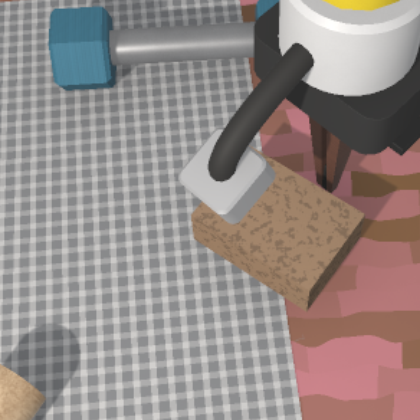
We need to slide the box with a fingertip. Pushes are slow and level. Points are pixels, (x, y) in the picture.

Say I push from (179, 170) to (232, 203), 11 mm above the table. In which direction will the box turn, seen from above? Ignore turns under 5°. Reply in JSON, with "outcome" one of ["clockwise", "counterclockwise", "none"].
{"outcome": "none"}
